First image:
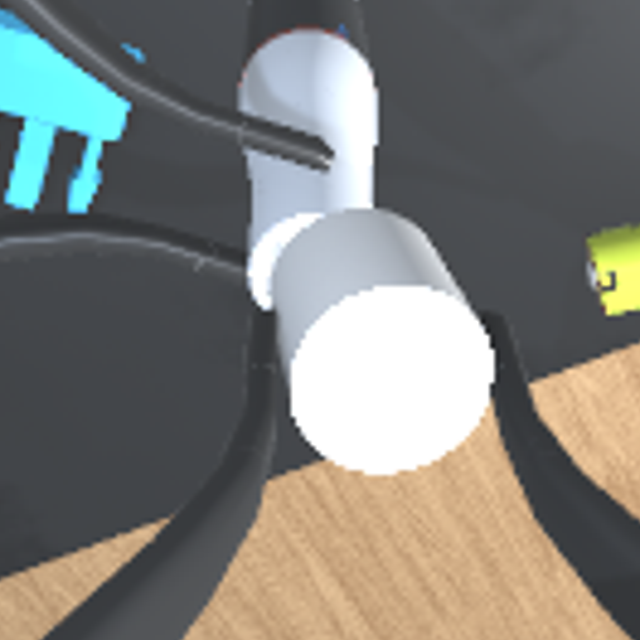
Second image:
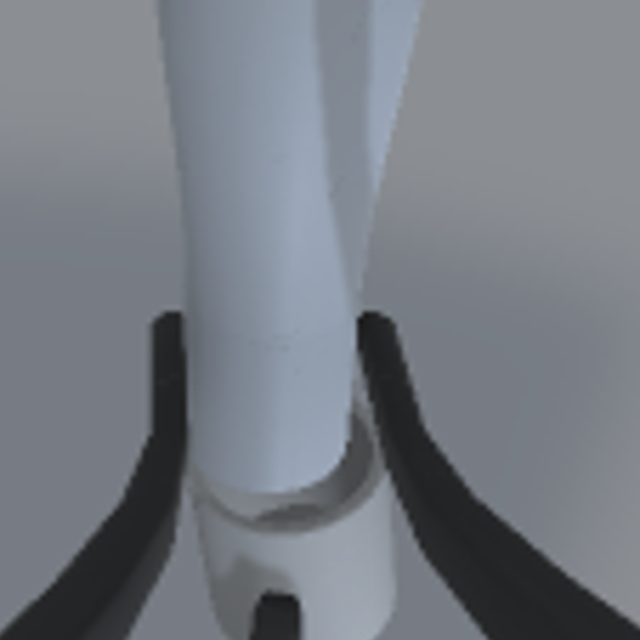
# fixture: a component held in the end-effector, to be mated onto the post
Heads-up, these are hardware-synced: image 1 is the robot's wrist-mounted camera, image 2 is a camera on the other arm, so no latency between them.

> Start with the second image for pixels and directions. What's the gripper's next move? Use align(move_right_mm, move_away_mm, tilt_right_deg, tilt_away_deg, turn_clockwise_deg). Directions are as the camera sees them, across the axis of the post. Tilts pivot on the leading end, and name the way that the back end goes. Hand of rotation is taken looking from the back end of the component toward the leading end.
align(-2.2, -4.3, -8, -5, 0)

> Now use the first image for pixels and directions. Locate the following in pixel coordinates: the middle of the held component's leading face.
(355, 289)

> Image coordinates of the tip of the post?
(314, 274)

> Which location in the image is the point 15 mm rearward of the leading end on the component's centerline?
(380, 350)

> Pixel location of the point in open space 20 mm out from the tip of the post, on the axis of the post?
(318, 371)

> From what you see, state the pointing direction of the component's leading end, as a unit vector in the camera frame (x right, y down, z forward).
[-0.15, -0.29, 0.94]

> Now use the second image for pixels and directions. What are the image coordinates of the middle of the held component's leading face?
(285, 452)

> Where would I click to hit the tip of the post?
(264, 435)

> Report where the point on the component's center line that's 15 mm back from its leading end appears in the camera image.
(297, 548)

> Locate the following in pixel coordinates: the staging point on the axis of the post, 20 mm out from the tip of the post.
(256, 581)

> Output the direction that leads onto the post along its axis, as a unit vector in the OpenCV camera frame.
[0.02, -0.86, -0.50]

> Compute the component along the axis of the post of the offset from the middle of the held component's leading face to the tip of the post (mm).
5.9

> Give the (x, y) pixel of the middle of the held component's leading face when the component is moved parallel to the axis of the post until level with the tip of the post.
(288, 408)

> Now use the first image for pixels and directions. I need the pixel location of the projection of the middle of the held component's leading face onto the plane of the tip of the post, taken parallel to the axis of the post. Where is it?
(353, 264)

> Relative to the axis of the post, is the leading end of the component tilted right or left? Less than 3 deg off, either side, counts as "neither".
Left

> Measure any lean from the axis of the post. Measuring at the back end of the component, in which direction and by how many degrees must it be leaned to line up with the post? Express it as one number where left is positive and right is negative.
+7.1°
